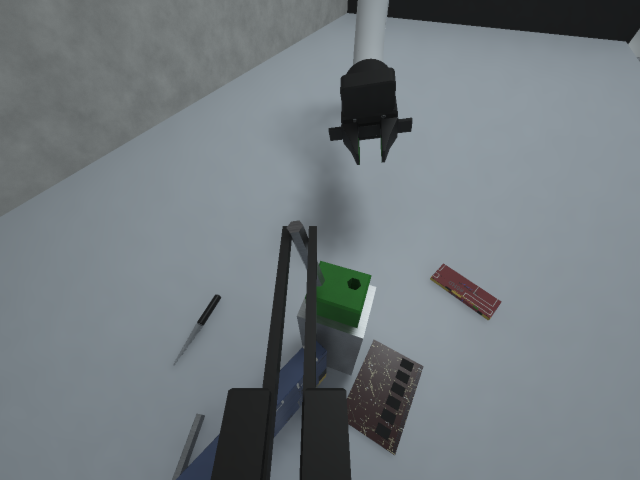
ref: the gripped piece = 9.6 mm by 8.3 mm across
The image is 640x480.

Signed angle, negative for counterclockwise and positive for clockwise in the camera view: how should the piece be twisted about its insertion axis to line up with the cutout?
20°

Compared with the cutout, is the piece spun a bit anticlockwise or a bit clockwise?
anticlockwise

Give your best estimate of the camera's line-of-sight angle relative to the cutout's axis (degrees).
31

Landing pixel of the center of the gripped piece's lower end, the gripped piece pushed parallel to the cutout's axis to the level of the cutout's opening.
[318, 288]

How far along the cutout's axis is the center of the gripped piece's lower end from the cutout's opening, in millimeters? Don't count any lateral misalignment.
10.3 mm

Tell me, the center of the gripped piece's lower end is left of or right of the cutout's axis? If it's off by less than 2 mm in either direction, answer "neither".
left

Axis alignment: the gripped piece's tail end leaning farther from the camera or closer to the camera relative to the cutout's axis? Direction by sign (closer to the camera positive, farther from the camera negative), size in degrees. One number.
2

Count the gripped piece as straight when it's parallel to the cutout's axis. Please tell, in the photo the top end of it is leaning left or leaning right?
left

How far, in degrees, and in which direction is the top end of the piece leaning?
11° to the left

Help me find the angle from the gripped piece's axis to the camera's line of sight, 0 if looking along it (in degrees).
31

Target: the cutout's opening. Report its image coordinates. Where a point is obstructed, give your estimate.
[354, 283]

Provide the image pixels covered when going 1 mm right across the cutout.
1.3

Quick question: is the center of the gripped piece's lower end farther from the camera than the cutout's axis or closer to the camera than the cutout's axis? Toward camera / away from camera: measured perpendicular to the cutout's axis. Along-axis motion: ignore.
closer

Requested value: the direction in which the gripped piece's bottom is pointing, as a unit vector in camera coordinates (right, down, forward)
[0.21, 0.60, 0.77]

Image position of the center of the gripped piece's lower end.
[318, 281]
